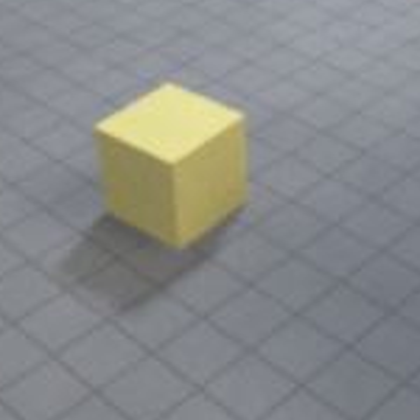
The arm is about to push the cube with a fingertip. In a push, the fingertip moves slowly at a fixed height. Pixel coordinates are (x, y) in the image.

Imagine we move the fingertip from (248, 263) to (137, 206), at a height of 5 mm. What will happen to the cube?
It slides, and turns clockwise by about 60° (seen from above).

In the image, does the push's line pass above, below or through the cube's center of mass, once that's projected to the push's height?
Below it

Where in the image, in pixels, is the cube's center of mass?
(173, 164)

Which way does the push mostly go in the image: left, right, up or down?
left
